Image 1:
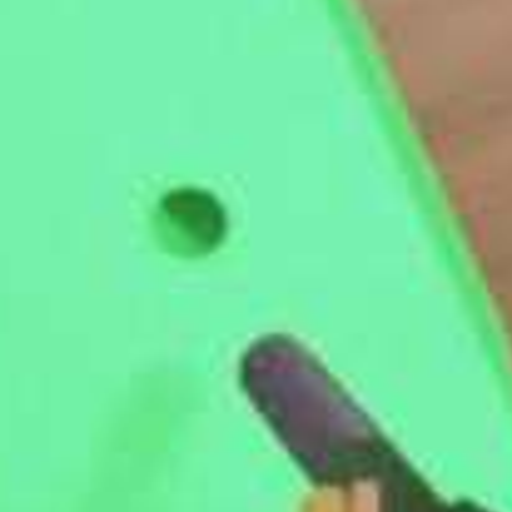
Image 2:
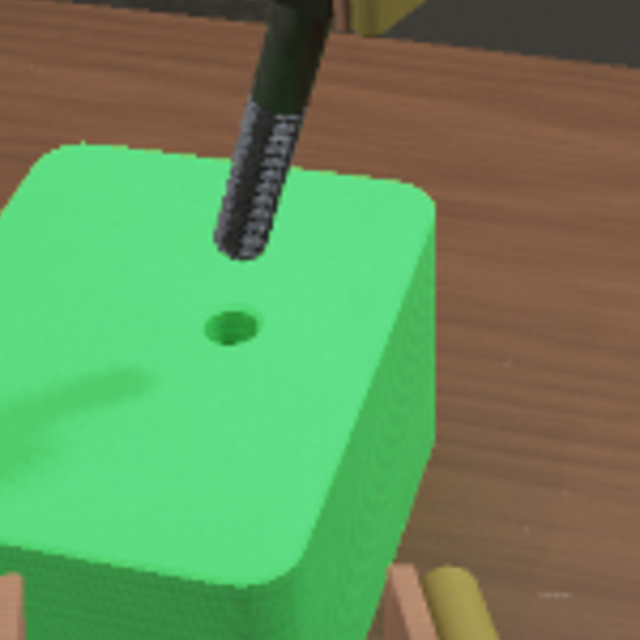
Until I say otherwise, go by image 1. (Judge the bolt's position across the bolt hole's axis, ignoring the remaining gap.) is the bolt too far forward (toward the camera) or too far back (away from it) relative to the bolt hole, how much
too far back, 5 mm
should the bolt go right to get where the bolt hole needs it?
no
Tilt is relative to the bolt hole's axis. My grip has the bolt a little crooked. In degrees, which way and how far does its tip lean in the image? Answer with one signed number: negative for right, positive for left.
18°
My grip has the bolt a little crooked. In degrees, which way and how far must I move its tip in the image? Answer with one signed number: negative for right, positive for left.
-18°
